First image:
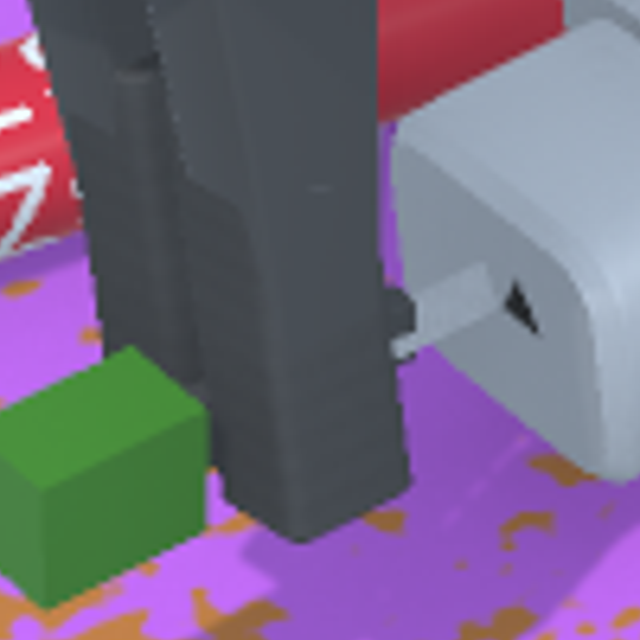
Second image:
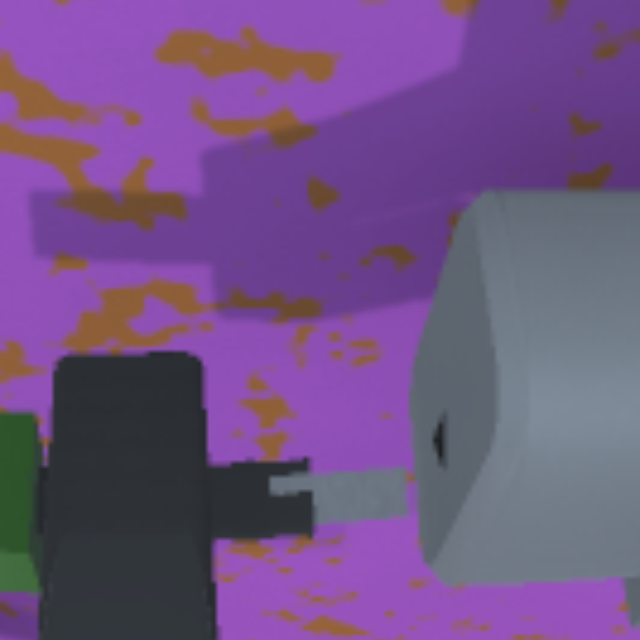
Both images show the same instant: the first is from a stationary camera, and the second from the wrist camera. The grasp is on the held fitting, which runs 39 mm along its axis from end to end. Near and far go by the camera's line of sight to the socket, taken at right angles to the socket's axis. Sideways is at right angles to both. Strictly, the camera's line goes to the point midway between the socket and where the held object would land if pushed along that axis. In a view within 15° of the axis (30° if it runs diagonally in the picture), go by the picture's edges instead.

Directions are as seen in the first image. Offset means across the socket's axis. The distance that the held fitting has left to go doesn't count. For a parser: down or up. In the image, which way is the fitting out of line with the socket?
up
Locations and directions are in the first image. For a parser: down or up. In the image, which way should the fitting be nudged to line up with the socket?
down
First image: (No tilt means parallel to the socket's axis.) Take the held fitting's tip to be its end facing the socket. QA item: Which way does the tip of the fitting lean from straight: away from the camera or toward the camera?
The tip leans 4.9° away from the camera.
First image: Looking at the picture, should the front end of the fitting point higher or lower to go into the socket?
higher
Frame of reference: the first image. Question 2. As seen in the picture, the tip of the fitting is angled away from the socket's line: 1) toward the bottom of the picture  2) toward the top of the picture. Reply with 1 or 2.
1
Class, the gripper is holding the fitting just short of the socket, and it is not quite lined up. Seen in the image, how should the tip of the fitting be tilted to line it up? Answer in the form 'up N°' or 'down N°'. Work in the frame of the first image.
up 1.5°
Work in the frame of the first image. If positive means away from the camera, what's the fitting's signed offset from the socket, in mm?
-3.1 mm
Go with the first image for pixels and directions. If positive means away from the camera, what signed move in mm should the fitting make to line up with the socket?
+3.1 mm
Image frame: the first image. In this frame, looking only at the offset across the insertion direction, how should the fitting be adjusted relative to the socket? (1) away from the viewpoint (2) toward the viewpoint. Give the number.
1
